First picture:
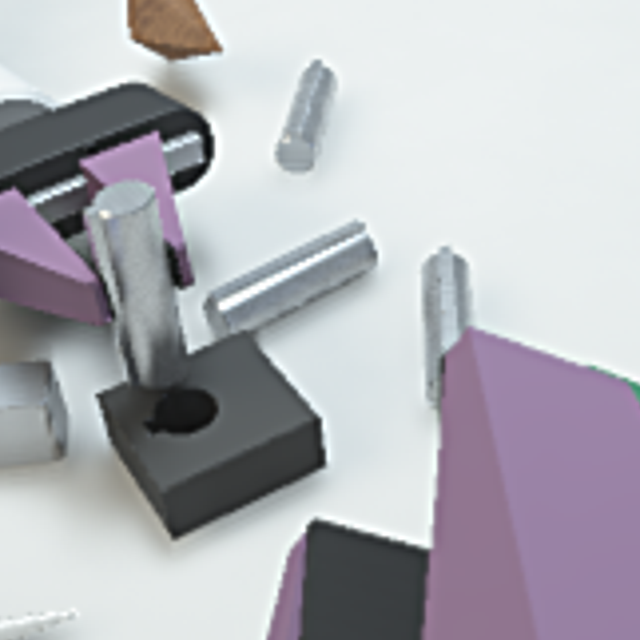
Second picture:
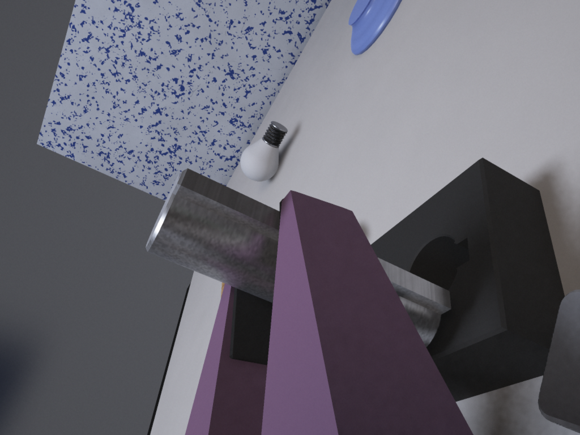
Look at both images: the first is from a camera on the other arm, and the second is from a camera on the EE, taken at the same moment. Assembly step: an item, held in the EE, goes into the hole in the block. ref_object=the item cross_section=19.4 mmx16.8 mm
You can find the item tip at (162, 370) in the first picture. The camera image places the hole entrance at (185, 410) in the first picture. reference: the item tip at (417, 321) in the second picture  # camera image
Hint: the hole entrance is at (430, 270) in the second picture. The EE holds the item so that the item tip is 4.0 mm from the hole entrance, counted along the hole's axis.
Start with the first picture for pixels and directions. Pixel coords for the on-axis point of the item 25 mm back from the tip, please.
(146, 303)
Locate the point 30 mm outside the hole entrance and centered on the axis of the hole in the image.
(167, 330)
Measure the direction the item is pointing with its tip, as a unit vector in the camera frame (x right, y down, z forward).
[0.02, 0.71, 0.70]
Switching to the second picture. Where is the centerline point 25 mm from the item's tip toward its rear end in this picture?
(323, 279)
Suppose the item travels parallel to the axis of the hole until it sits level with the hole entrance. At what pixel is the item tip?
(431, 327)
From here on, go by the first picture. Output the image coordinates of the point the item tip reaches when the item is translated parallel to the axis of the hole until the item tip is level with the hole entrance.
(164, 380)
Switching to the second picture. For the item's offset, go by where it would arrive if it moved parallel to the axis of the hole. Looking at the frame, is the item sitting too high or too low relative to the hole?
Too low
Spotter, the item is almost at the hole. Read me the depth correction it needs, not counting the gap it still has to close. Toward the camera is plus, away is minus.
-9.5 mm
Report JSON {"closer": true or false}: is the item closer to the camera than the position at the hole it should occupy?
{"closer": true}
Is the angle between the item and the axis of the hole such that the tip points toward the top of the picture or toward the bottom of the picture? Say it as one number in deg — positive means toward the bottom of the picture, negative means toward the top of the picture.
0
